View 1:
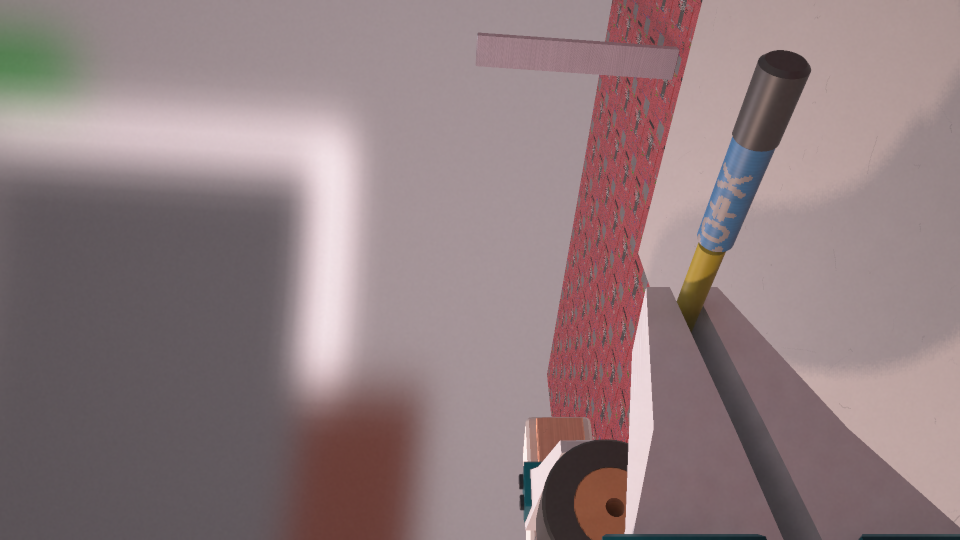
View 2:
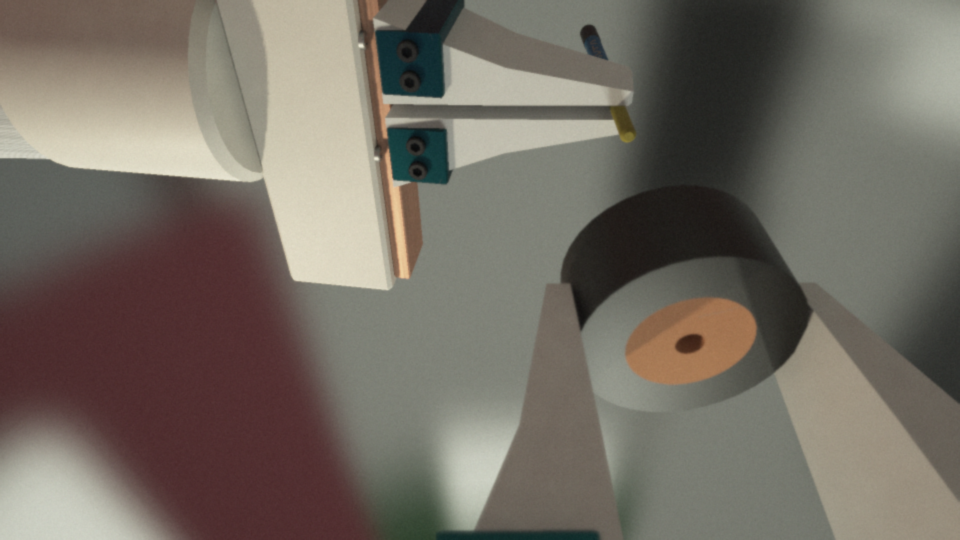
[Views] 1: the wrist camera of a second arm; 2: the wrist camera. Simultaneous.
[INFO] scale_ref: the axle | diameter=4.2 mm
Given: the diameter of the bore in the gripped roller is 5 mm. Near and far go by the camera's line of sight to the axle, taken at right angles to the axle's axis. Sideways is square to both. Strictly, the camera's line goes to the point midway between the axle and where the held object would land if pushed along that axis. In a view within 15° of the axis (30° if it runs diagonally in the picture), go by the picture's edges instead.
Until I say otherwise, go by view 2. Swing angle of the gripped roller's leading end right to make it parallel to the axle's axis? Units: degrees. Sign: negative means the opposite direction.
1
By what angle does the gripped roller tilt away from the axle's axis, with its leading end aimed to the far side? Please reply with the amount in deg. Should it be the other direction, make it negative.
-2
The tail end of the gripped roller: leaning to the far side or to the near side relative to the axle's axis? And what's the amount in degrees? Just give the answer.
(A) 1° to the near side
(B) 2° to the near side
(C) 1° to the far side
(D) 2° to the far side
D
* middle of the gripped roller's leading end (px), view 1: (615, 507)
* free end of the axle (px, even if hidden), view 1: (652, 397)
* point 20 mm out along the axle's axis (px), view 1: (635, 440)
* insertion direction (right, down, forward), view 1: [0.00, -0.66, -0.75]
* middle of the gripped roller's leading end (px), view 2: (660, 267)
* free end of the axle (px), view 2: (628, 136)
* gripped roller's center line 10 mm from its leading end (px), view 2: (674, 303)
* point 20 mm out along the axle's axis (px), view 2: (644, 178)
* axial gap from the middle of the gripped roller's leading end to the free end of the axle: 52 mm
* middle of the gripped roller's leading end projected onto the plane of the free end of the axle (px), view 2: (614, 137)
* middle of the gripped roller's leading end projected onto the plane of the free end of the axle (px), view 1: (654, 413)
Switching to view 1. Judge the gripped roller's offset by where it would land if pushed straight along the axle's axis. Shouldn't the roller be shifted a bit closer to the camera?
No
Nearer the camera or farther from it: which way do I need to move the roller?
Farther from it.
